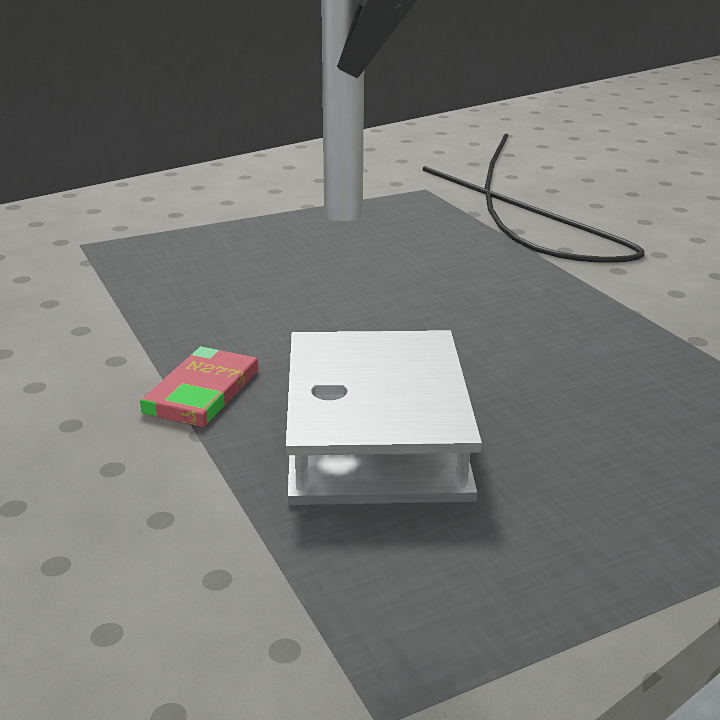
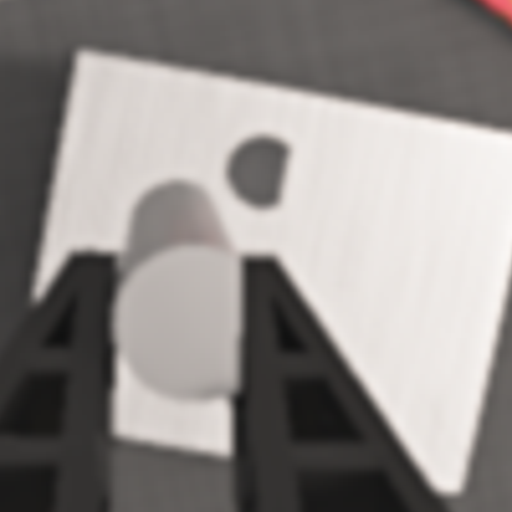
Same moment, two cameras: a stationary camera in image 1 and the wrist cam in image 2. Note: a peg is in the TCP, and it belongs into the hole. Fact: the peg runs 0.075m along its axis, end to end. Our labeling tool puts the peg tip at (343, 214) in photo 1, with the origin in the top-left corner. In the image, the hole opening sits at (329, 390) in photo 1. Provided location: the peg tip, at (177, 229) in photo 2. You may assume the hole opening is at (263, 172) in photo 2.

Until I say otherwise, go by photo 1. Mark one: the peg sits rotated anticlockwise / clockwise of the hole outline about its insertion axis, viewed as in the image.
anticlockwise

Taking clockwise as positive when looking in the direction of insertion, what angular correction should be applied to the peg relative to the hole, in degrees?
9°

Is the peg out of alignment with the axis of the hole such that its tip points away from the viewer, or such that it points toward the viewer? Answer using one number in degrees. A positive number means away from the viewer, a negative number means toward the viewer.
0

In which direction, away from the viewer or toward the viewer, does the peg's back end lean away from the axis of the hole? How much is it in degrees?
0°

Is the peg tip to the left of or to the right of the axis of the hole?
right

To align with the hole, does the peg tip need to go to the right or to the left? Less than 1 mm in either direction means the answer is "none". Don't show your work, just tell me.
left

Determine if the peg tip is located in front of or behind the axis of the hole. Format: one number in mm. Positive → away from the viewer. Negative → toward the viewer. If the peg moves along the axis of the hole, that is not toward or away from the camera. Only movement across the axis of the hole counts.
-17.5
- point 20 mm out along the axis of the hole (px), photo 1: (329, 348)
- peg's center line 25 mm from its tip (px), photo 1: (343, 144)
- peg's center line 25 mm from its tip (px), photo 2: (181, 251)
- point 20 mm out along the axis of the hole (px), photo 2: (271, 180)
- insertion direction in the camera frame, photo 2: [-0.04, -0.13, 0.99]
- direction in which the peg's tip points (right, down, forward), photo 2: [-0.04, -0.13, 0.99]
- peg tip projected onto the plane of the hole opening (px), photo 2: (170, 183)
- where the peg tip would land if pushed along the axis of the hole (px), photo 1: (343, 413)

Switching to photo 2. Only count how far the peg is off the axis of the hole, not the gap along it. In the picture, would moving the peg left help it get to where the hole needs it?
No

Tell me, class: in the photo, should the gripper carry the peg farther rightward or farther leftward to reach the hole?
It should carry it farther rightward.
